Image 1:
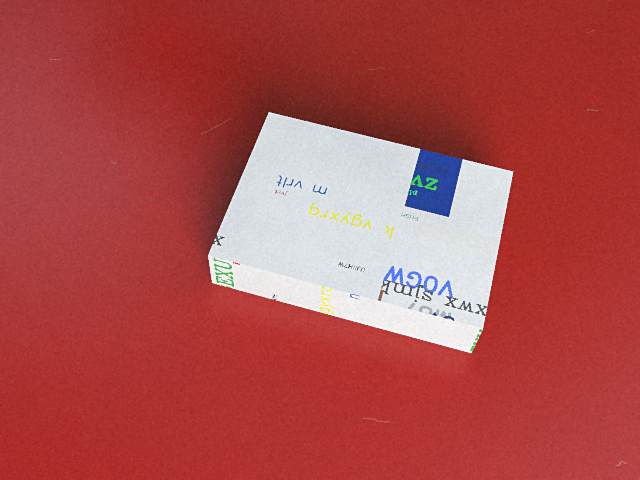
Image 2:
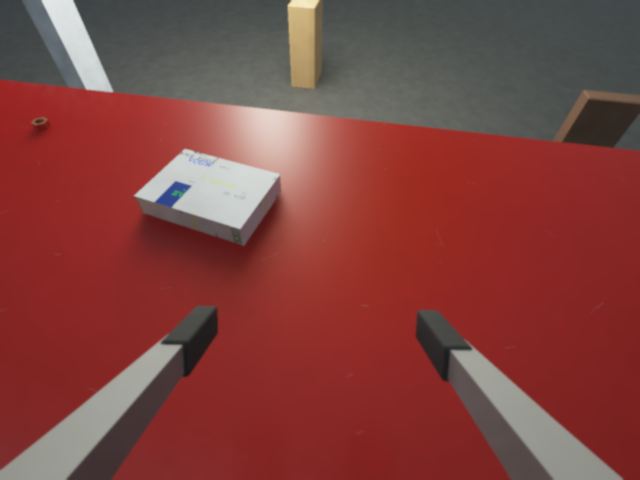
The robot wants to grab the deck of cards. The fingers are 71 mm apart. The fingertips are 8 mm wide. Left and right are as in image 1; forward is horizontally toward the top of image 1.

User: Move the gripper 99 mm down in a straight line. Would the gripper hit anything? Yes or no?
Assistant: Yes
